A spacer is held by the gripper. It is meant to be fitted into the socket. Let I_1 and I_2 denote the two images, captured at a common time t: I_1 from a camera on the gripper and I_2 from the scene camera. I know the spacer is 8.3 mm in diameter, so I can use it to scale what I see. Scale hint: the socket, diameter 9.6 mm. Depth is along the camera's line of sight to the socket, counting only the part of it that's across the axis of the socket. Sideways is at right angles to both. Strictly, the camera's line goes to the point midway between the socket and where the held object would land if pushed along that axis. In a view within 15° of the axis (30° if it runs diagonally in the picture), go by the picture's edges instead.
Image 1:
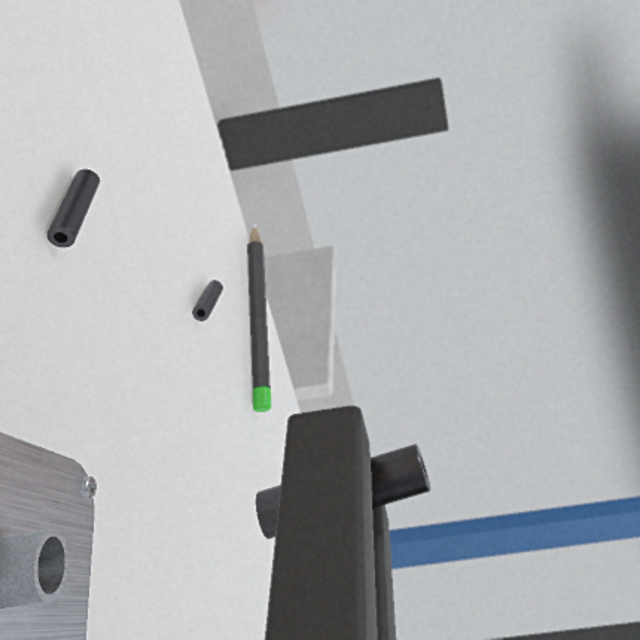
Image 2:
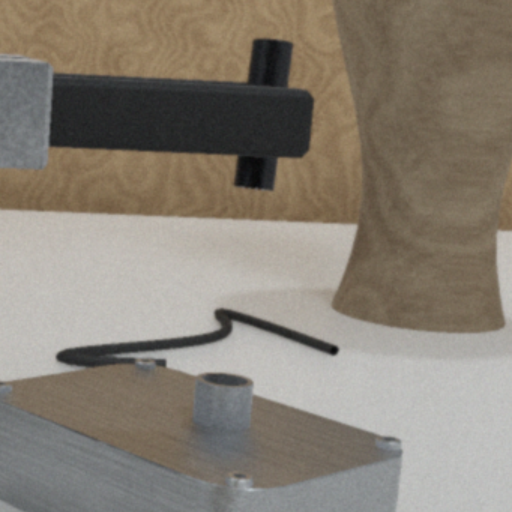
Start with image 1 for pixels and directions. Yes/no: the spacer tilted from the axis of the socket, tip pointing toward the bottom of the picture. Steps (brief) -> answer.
Tip at (263, 515)
30 mm back along its center line: (421, 467)
If it were straight, that would be at (427, 492)
The difference has a component of 24.9 px toward the top of the picture
At about 6.05 px/mm, that's 24.9 / 6.05 = 4.1 mm
Its back end leans asin(4.1 / 30) = 8° that way, so its tip points toward the bottom of the picture
Answer: yes
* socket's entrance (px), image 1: (51, 564)
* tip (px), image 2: (253, 188)
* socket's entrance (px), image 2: (224, 379)
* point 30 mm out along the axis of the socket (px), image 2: (237, 239)
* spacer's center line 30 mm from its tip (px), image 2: (272, 43)
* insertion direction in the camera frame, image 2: [-0.05, 0.98, 0.18]
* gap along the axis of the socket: 40.5 mm
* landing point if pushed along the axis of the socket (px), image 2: (236, 377)
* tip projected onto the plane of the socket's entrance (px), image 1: (54, 544)

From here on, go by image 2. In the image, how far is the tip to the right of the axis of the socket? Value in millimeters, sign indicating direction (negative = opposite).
2.3

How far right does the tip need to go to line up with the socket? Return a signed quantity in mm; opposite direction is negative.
-2.3
